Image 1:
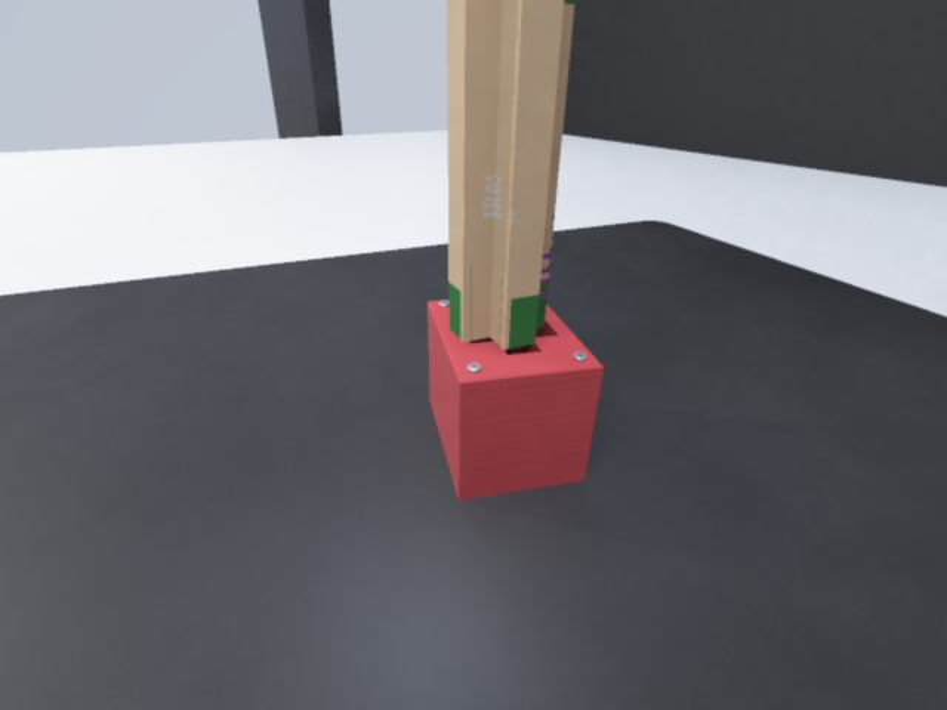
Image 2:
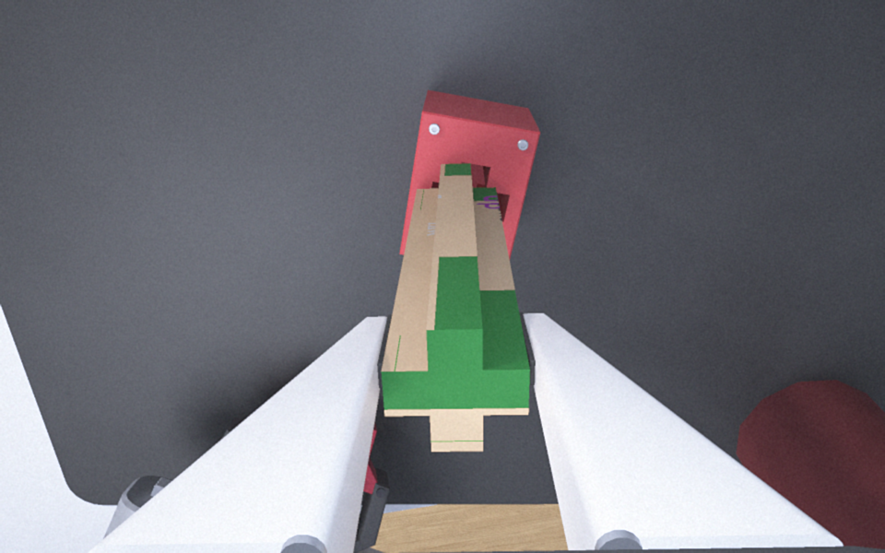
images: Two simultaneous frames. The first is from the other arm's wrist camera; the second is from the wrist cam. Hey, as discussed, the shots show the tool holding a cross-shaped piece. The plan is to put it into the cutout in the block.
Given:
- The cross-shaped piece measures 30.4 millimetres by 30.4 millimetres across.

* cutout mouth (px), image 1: (510, 331)
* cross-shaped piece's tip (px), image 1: (497, 327)
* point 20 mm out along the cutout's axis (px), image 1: (513, 276)
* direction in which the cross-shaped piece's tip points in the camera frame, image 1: [-0.02, 0.88, 0.47]
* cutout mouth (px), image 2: (468, 202)
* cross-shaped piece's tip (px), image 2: (456, 202)
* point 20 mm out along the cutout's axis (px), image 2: (469, 220)
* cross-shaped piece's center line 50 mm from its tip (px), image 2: (456, 251)
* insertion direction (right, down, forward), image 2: [0.02, -0.43, 0.90]
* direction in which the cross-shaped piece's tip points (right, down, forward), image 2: [0.02, -0.42, 0.91]
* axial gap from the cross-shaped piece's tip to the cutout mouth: 0.0022 m
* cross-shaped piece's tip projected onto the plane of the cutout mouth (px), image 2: (456, 200)
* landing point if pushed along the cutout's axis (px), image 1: (496, 333)

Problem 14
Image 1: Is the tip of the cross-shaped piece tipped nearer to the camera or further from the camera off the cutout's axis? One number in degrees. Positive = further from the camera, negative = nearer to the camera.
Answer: -1

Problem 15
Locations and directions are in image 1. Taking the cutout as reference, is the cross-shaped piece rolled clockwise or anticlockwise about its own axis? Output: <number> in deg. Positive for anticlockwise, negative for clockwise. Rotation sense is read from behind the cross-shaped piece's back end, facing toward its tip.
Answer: 12

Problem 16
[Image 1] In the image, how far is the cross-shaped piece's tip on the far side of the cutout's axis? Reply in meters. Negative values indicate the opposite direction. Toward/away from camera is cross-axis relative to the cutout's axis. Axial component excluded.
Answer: -0.0016

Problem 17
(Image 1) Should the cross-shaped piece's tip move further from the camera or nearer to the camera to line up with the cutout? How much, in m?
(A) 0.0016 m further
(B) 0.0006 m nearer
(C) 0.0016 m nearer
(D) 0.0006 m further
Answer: A

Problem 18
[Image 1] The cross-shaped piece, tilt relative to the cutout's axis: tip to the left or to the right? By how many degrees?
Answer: 0°
